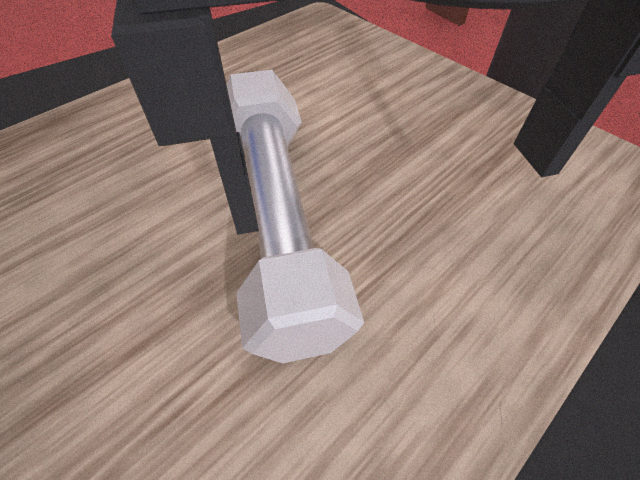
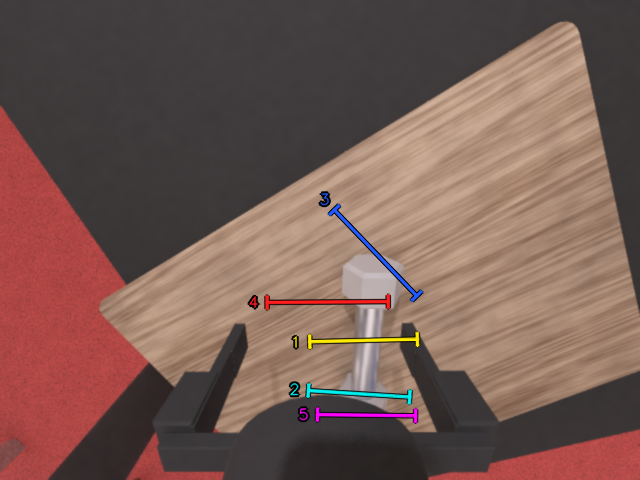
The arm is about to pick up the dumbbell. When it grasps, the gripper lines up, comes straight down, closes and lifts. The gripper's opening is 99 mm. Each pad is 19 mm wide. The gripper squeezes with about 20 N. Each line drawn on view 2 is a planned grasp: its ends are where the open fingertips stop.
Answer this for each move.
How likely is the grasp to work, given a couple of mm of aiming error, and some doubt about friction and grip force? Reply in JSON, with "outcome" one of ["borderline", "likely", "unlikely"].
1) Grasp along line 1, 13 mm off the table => {"outcome": "likely"}
